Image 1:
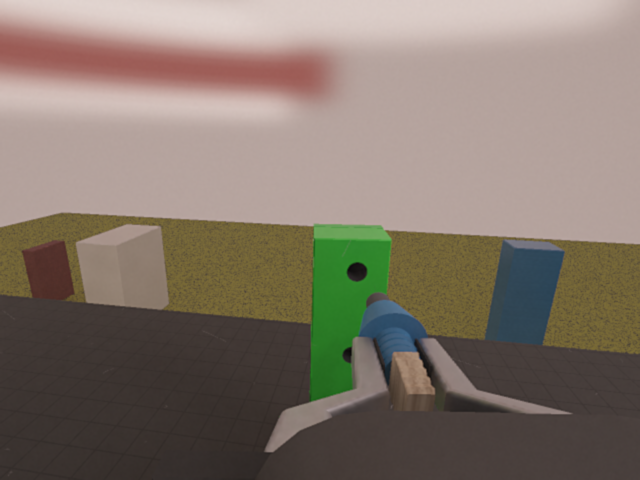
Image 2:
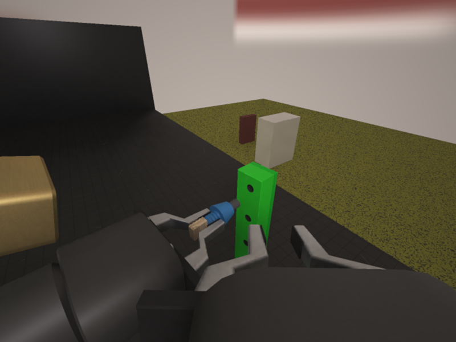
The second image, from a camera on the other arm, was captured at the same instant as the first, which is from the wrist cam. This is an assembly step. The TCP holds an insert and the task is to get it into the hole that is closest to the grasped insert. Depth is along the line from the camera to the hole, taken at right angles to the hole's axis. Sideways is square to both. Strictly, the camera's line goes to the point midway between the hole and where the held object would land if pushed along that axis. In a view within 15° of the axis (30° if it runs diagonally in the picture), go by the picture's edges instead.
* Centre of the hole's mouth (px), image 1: (357, 272)
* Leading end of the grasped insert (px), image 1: (377, 302)
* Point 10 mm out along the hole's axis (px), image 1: (359, 280)
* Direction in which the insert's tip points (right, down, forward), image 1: [0.01, -0.33, 0.94]
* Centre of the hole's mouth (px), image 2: (250, 188)
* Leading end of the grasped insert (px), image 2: (237, 202)
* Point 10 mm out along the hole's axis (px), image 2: (243, 192)
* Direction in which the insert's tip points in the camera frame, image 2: [0.72, -0.38, 0.57]
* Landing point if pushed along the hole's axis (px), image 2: (253, 192)
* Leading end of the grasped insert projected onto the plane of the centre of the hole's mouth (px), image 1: (367, 277)

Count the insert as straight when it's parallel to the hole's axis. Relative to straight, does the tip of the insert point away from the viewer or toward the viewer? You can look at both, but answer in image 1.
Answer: toward

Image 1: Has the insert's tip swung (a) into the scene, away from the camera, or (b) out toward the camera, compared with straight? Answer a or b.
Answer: b

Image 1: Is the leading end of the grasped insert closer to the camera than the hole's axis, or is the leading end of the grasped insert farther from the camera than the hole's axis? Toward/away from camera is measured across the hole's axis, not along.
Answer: Farther

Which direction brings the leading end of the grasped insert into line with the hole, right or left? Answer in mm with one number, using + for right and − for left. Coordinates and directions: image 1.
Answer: -3.7

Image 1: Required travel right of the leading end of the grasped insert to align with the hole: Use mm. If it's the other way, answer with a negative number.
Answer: -3.7

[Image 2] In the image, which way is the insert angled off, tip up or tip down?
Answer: Tip up
